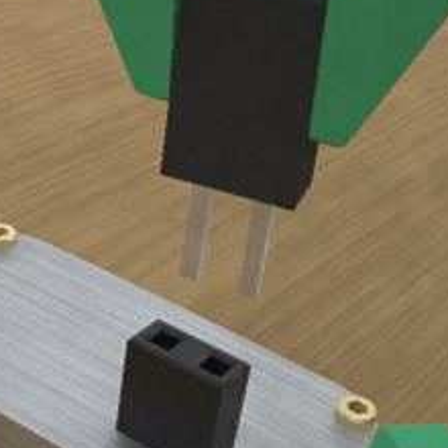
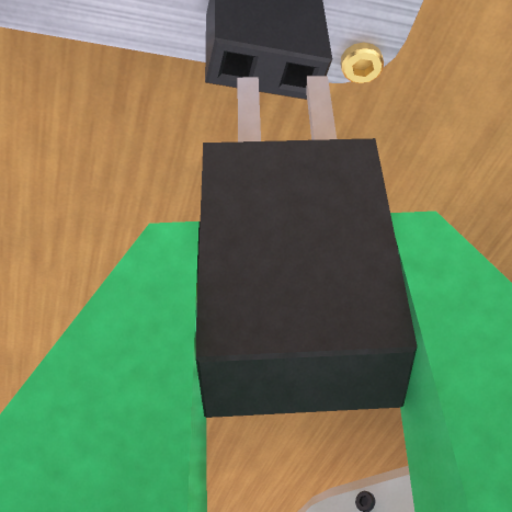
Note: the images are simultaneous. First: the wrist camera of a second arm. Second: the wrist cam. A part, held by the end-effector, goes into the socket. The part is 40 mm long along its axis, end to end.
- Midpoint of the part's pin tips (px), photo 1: [219, 283]
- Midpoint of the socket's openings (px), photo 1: [189, 350]
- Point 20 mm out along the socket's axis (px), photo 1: [211, 216]
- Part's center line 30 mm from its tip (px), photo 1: [254, 64]
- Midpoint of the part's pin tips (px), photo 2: [282, 85]
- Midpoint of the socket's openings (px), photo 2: [268, 73]
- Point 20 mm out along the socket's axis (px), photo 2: [276, 185]
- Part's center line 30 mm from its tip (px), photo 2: [298, 288]
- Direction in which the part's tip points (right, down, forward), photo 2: [-0.08, -0.72, 0.69]
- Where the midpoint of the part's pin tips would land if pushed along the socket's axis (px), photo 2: [278, 42]
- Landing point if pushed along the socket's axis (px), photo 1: [210, 336]
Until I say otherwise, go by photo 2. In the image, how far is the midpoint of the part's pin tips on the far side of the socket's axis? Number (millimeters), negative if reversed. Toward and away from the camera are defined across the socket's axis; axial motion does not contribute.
-5
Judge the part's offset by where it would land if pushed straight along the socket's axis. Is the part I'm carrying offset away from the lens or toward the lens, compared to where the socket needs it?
It's offset toward the lens.
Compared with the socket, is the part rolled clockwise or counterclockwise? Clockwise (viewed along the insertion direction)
Counterclockwise
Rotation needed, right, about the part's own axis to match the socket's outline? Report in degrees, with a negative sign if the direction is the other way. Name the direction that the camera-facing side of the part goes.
14
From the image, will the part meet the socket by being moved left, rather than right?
Yes
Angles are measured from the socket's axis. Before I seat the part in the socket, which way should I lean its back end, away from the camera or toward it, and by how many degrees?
Away from the camera, by 2 degrees.
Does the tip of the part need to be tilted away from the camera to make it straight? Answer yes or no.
no
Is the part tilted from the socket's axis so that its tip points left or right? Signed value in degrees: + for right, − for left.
0
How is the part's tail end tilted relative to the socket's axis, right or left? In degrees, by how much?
0°
